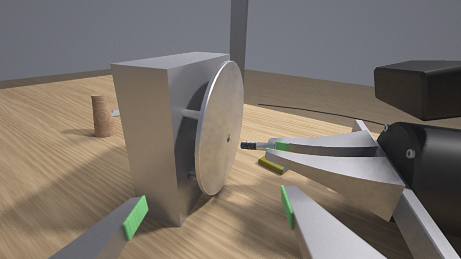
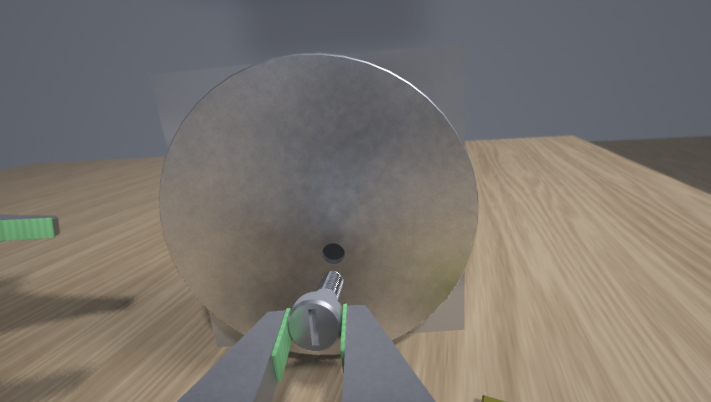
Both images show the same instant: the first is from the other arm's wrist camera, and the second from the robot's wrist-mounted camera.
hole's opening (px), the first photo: (228, 138)
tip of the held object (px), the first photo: (241, 144)
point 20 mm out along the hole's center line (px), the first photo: (255, 143)
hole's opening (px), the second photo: (333, 253)
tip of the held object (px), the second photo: (332, 280)
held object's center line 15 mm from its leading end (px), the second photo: (322, 305)
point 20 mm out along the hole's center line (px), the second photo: (328, 290)
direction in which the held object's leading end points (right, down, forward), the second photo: [0.10, -0.15, 0.98]
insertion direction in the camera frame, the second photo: [0.01, -0.30, 0.96]
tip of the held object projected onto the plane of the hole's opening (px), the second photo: (334, 263)
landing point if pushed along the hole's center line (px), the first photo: (228, 142)

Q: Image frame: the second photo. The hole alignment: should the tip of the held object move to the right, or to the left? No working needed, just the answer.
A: left

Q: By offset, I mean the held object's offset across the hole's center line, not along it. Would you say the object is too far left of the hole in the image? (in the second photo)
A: No

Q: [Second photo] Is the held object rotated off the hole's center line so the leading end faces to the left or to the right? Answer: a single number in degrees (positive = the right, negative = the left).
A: 6

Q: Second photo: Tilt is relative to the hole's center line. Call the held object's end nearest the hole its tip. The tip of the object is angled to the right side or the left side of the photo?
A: It is angled to the right side.

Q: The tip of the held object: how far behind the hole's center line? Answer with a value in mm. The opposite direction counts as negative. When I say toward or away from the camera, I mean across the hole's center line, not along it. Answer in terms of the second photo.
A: 3.2

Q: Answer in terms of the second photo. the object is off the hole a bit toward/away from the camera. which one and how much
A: away, 3.2 mm

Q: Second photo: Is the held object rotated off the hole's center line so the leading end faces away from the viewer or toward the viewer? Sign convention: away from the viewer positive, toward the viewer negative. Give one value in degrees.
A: 8
